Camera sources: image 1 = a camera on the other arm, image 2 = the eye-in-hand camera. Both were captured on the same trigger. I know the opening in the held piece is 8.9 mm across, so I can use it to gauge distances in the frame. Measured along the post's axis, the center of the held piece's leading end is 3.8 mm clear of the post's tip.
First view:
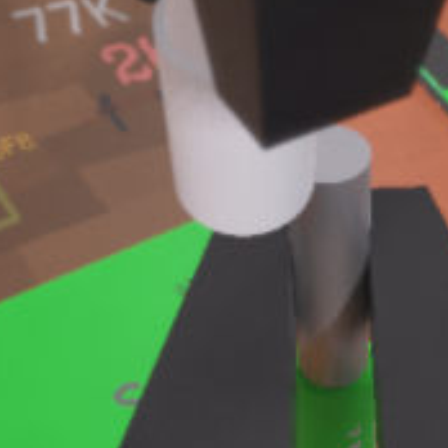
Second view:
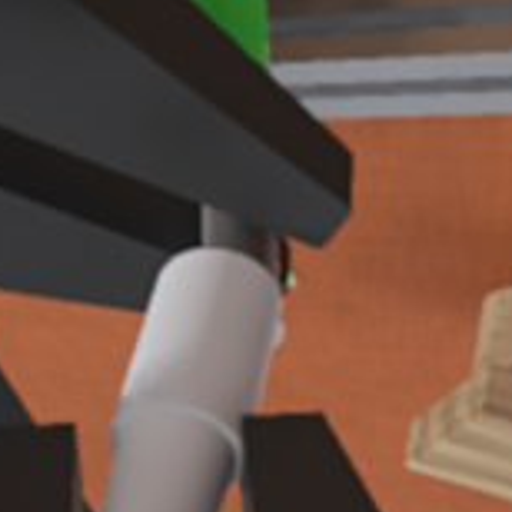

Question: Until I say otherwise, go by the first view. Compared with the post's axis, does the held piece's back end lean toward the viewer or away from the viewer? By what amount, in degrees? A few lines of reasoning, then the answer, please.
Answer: Leading end at [244, 177]
10 mm back along its center line: [241, 107]
If it were straight, that would be at [235, 89]
The difference has a component of 16.2 px toward the viewer
At about 7.75 px/mm, that's 16.2 / 7.75 = 2.1 mm
Its back end leans asin(2.1 / 10) = 12° that way, so its leading end points away from the viewer
Final answer: toward, 12 degrees
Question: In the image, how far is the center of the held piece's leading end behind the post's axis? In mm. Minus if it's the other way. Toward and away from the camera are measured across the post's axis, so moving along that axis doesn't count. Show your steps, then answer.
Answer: The first view: leading end at [244, 177], post at [327, 153]
The second view: leading end at [220, 294], post at [244, 332]
Let g be the gap along the axis, d the offset away from the first view's camera, and s the offset to the right in the first view
s ≈ -7.8 mm
In the first view it looks -1.9 mm out along the axis: 0.74 g + 0.67 d + 0.04 s = -1.9
In the second view it looks -2.1 mm across the axis (right is positive): 0.88 d - 0.48 s = -2.1
Solving: g = 3.9 mm, d = -6.6 mm
Final answer: -6.6
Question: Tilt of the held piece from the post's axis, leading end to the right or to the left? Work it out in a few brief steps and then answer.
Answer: Leading end at [244, 177]
10 mm back along its center line: [241, 107]
If it were straight, that would be at [235, 89]
The difference has a component of 5.5 px to the right
At about 12.3 px/mm, that's 5.5 / 12.3 = 0.4 mm
Its back end leans asin(0.4 / 10) = 2° that way, so its leading end points to the left
Final answer: left
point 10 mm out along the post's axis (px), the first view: [325, 70]
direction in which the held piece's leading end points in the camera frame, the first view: [0.01, 0.60, 0.80]
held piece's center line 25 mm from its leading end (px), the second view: [165, 491]
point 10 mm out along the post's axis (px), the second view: [247, 406]
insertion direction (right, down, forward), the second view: [0.07, -0.73, 0.67]
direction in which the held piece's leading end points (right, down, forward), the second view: [0.28, -0.69, 0.67]
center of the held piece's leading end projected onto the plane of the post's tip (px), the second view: [219, 267]
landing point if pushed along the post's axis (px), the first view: [247, 207]
